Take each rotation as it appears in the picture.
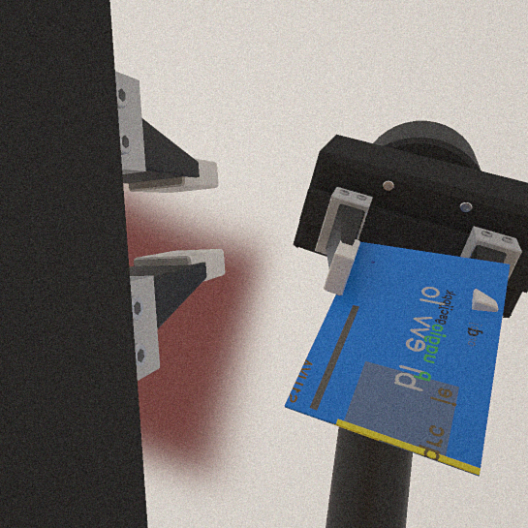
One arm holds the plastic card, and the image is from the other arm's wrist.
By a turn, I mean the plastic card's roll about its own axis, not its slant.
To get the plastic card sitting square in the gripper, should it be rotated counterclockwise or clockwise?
clockwise

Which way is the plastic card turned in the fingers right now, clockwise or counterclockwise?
counterclockwise
